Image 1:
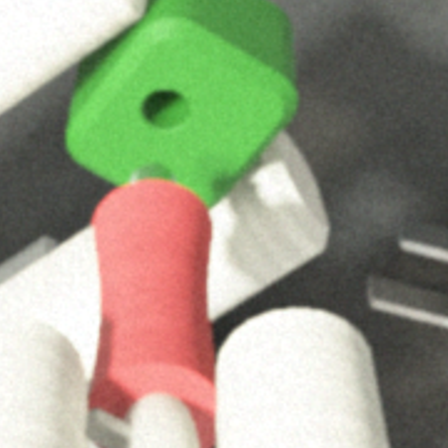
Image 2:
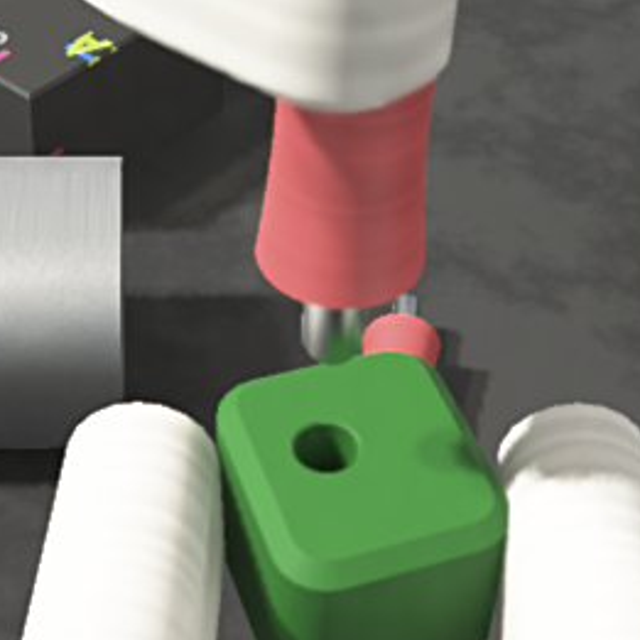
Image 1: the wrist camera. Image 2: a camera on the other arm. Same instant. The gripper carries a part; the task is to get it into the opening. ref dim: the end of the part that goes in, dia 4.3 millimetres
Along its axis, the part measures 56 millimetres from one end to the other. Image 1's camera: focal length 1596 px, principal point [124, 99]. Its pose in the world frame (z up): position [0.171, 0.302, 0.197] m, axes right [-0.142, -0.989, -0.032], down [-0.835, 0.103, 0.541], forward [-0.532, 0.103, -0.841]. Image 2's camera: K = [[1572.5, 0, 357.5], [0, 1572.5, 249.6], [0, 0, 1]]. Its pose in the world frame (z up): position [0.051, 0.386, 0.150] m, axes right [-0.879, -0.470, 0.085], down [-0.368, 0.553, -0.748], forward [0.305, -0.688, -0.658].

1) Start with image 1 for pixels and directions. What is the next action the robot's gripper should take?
Swing the part's tail end 3° left, pivoting on its leading end. Move the part 1 mm right. Then push it straight in.
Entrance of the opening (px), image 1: [165, 110]
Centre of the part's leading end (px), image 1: [153, 176]
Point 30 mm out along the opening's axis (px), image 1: [152, 297]
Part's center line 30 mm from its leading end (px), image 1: [154, 389]
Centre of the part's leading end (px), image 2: [331, 348]
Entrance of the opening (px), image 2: [326, 446]
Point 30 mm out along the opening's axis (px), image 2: [347, 127]
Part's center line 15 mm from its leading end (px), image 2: [347, 176]
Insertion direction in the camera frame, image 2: [-0.06, 0.74, 0.67]
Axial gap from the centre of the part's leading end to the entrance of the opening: 11 mm
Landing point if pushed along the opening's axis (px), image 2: [324, 455]
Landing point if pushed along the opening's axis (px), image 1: [158, 113]
